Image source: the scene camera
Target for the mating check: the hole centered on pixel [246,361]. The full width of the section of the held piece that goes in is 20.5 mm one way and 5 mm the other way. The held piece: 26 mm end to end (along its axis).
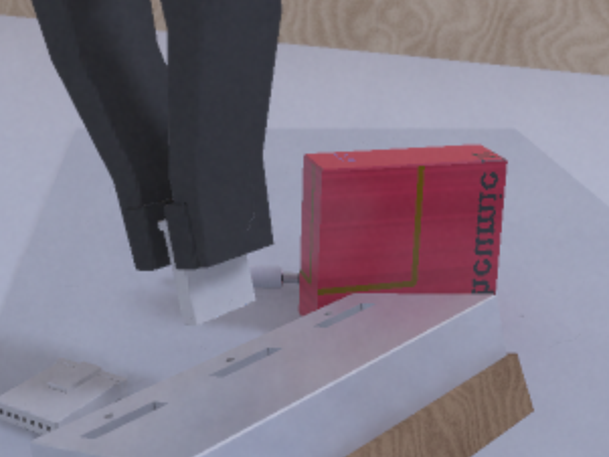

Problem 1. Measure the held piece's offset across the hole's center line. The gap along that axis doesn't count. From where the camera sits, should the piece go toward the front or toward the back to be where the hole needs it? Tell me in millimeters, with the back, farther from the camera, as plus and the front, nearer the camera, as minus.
-13.5 mm
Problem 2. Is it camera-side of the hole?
No.
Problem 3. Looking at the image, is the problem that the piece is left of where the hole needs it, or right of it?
It's left of it.
